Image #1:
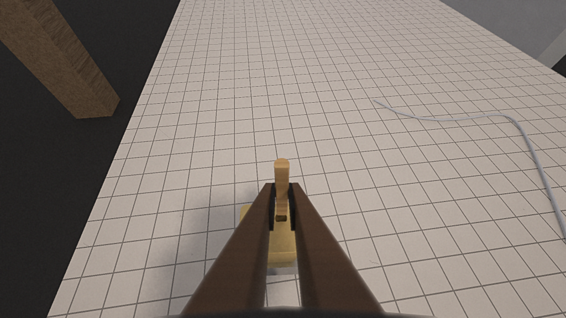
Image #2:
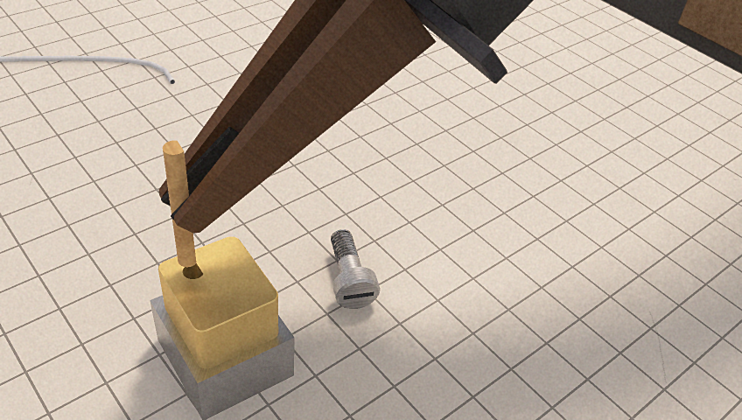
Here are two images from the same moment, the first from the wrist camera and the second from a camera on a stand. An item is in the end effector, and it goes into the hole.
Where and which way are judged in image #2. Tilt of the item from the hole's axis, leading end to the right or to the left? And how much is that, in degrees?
0 degrees

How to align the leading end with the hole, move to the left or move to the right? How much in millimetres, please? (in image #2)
1.7 mm right

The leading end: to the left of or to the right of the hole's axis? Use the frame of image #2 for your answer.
left
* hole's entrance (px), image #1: [281, 218]
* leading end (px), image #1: [282, 212]
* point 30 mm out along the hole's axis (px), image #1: [281, 199]
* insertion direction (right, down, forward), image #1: [-0.01, 0.61, 0.79]
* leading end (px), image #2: [187, 259]
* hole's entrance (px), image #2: [193, 270]
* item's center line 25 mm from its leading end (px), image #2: [182, 217]
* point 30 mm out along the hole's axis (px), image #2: [187, 220]
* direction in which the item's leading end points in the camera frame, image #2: [-0.09, 0.72, 0.69]
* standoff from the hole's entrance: 7.2 mm
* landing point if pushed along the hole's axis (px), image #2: [189, 271]
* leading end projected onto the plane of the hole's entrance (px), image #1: [282, 216]

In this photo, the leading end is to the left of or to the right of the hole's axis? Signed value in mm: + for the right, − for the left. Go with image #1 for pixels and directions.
0.7
